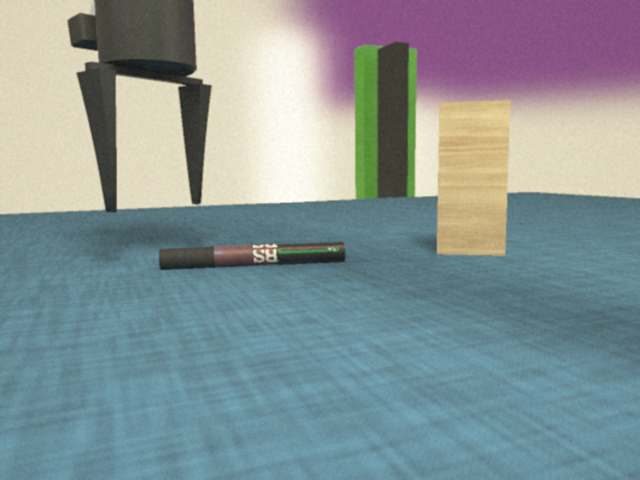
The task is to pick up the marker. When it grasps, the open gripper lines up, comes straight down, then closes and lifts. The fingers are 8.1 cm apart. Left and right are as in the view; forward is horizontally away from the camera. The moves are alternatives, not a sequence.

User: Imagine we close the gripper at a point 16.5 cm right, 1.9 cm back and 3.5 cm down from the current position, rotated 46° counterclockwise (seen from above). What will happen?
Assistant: The fingers miss it, and close on air.

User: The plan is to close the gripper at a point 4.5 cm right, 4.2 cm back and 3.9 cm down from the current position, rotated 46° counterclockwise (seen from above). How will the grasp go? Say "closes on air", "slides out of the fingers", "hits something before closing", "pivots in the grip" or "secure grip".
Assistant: secure grip

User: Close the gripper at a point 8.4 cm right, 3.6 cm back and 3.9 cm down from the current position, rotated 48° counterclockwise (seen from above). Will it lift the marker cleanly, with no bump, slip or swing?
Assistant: Yes
